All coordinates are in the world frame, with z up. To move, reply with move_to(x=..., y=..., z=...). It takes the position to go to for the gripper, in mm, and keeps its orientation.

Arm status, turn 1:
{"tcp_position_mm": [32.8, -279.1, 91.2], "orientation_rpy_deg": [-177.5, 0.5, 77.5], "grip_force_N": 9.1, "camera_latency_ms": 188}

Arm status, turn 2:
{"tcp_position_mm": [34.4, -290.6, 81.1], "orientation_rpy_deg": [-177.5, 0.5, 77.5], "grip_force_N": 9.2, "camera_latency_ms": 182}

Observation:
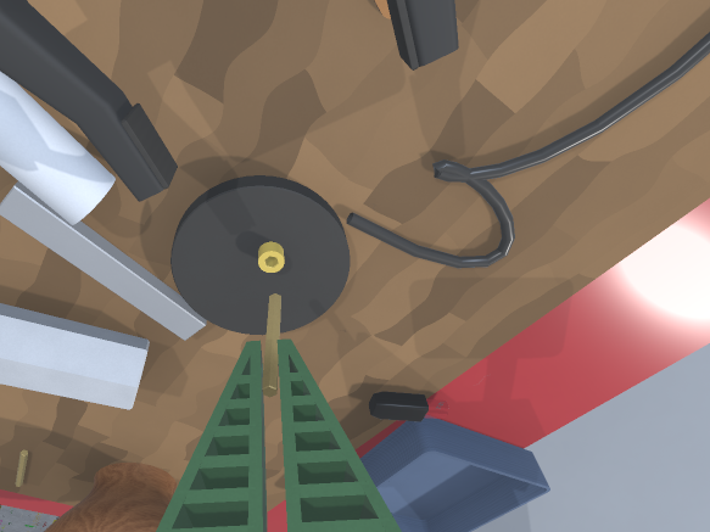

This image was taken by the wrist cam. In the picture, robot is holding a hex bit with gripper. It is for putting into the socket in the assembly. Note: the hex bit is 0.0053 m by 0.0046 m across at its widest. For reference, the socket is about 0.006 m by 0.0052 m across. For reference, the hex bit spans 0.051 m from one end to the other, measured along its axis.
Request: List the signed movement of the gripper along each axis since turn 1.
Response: [1.6, -11.5, -10.1]

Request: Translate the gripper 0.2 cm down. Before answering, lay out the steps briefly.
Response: Now at [34.4, -290.6, 81.1]
Move by [0.0, 0.0, -2.0]
x: 34.4 + 0.0 = 34.4
y: -290.6 + 0.0 = -290.6
z: 81.1 - 2.0 = 79.1
Final answer: move_to(x=34.4, y=-290.6, z=79.1)
